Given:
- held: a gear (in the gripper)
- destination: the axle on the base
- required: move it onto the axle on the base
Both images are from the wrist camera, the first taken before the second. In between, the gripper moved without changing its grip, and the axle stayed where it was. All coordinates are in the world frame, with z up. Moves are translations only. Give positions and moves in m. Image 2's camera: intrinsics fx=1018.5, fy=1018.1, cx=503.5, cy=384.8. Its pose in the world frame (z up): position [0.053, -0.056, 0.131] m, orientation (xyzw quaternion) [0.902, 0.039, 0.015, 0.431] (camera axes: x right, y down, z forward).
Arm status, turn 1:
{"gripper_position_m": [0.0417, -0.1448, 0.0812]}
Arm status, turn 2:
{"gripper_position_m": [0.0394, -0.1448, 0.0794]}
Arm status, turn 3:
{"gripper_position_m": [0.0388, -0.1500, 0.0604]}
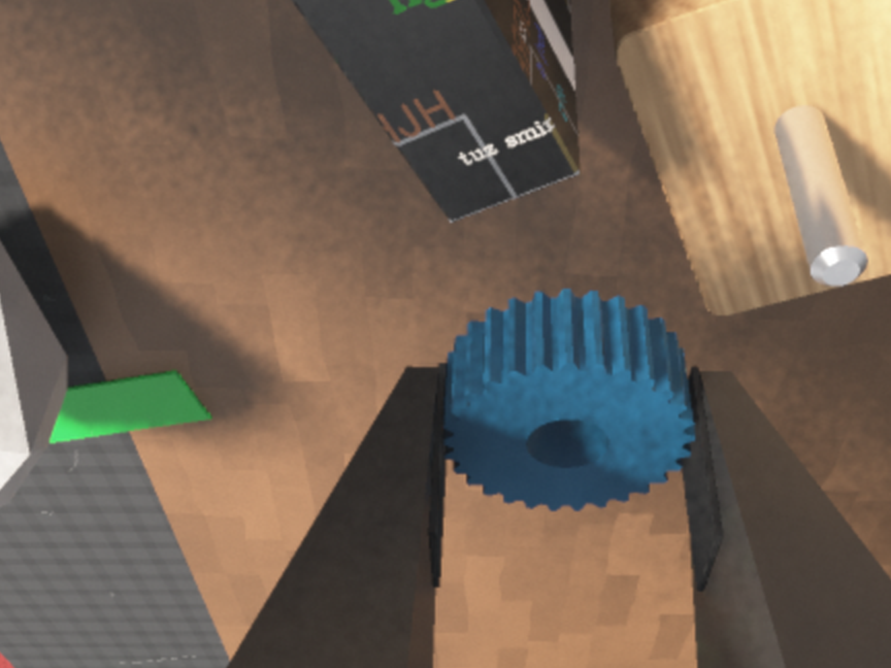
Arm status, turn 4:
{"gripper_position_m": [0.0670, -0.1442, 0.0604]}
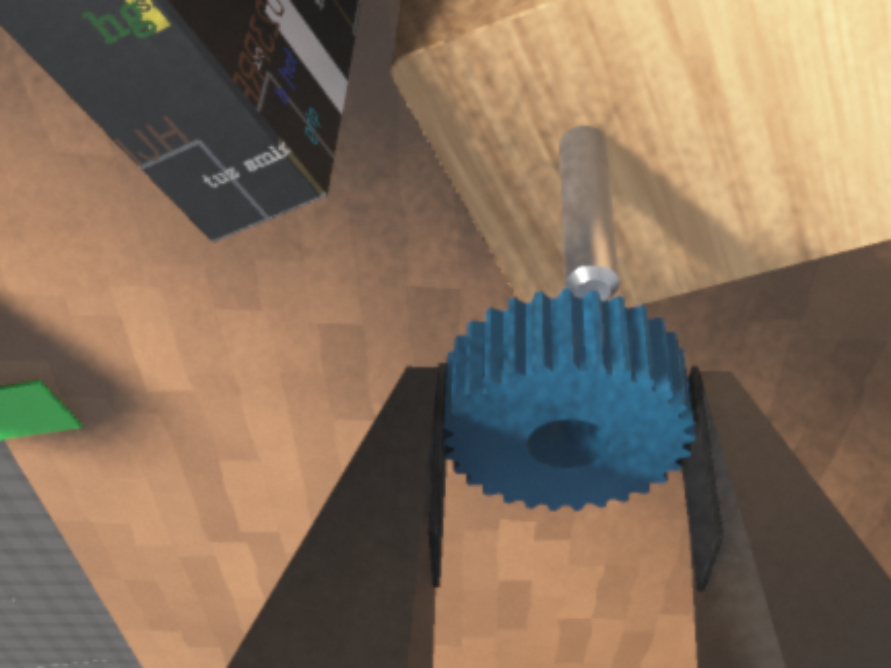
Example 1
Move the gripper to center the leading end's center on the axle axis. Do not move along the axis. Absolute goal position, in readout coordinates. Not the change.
[0.0706, -0.1435, 0.0604]
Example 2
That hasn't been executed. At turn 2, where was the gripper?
[0.0394, -0.1448, 0.0794]
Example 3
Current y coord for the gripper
-0.1442
